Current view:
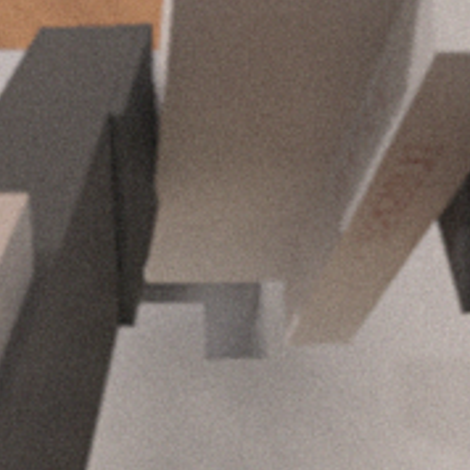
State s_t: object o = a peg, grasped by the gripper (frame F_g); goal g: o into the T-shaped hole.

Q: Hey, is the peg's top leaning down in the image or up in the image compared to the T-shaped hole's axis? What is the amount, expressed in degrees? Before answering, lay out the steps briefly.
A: Bottom at [246, 245]
50 mm back along its center line: [291, 100]
If it were straight, that would be at [290, 99]
The difference has a component of 1.3 px down in the image
At about 11.28 px/mm, that's 1.3 / 11.28 = 0.1 mm
Its top leans asin(0.1 / 50) = 0° that way
Final answer: 0°
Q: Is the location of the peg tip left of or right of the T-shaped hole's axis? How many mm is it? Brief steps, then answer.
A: Bottom at [246, 245], T-shaped hole at [174, 268]
Gap along the axis ≈ 25.7 mm
Pushed straight in, it lands at [231, 295]
Its miss has a component of 57.6 px right
Scale that way ≈ 7.91 px/mm
Offset = 57.6 / 7.91 = 7.3 mm
Final answer: 7.3 mm right
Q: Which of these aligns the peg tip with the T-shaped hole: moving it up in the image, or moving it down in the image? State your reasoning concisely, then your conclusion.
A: Bottom at [246, 245], T-shaped hole at [174, 268]
Gap along the axis ≈ 25.7 mm
Pushed straight in, it lands at [231, 295]
Its miss has a component of 25.9 px down in the image
Scale that way ≈ 7.91 px/mm
Offset = 25.9 / 7.91 = 3.3 mm
Final answer: up
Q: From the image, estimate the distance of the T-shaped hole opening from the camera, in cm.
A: 21.1 cm
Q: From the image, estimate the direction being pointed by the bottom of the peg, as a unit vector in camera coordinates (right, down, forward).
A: [-0.11, 0.43, 0.90]
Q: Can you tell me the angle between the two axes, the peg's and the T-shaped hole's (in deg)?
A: 0
